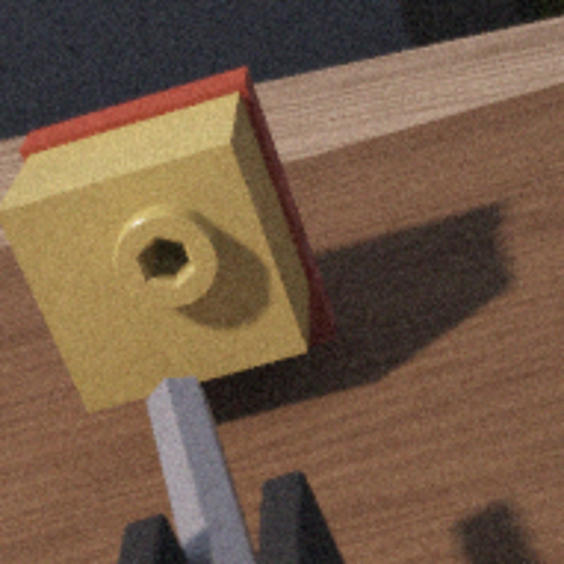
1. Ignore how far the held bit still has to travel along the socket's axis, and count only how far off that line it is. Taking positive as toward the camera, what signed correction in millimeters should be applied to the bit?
-10 mm

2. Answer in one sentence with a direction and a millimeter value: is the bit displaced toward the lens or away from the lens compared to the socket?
It is displaced 10 mm toward the lens.

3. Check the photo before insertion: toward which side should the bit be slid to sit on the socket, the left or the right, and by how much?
The left, 7 mm

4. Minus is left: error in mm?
7 mm

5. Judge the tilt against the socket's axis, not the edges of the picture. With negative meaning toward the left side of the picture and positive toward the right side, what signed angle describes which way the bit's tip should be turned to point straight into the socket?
+16°
